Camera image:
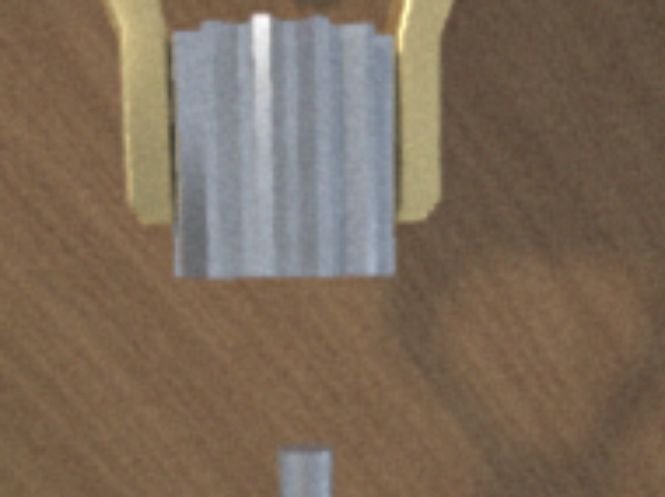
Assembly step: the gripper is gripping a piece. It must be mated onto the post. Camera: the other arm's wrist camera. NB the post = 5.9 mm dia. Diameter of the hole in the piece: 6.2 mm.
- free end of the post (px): (305, 448)
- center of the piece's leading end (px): (285, 275)
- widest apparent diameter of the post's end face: 57 px
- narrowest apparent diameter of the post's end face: 11 px
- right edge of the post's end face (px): (333, 447)
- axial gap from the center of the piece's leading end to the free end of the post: 17.8 mm
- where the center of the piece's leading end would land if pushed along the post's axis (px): (290, 443)
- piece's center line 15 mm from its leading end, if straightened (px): (282, 125)
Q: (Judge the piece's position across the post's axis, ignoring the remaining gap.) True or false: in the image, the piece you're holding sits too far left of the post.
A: True
